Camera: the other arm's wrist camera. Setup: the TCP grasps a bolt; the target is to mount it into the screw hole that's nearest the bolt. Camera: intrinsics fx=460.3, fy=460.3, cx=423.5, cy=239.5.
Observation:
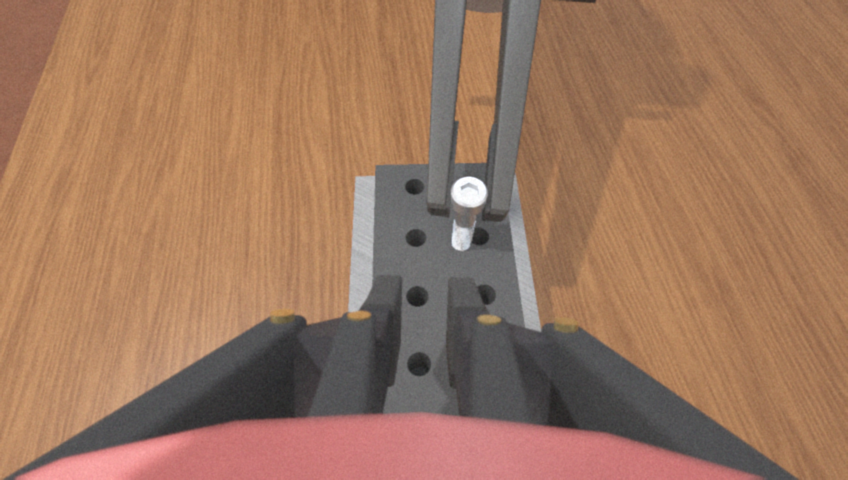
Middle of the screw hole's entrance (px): (478,236)
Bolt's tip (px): (461,242)
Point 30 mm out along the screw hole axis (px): (487,193)
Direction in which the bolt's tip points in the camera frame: [-0.01, 0.48, 0.88]
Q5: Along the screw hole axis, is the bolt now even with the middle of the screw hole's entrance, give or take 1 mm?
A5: Yes
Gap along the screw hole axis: 0 mm
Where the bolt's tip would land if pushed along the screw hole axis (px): (461,242)
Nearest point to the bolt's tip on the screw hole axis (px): (478,236)
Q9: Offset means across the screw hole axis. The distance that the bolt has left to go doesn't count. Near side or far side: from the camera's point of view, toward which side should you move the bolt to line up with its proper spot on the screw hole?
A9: Far side
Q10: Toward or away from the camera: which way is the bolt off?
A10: Toward the camera
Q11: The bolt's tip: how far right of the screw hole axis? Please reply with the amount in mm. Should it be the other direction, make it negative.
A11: -7
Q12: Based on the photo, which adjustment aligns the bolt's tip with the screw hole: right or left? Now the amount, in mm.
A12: Right, 7 mm
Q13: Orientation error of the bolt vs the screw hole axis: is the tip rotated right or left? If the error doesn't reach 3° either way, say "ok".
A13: ok
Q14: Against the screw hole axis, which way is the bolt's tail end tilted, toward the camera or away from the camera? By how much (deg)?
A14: Toward, 1°
